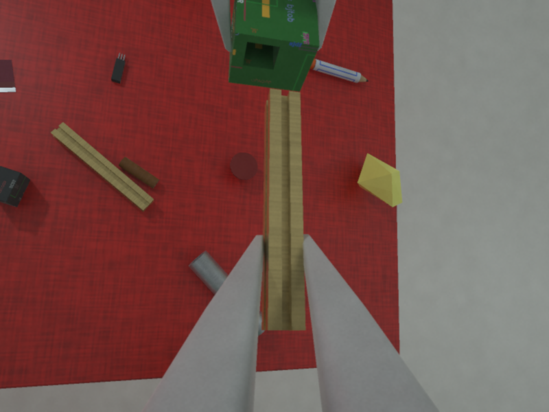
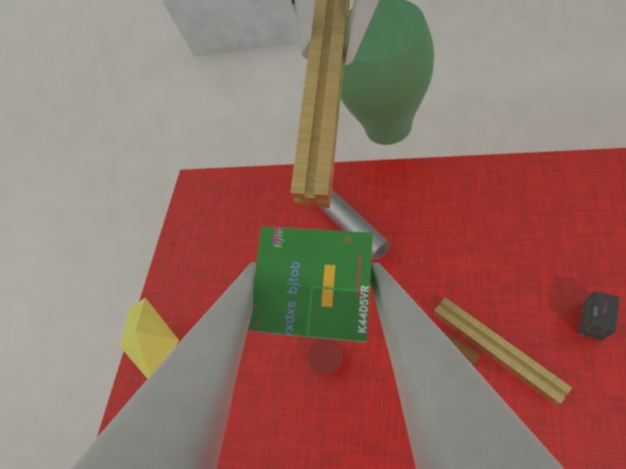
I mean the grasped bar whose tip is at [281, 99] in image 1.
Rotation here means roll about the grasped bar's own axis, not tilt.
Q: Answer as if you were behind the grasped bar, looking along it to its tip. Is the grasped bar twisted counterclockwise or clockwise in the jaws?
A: clockwise
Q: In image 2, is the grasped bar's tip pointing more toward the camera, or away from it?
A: toward
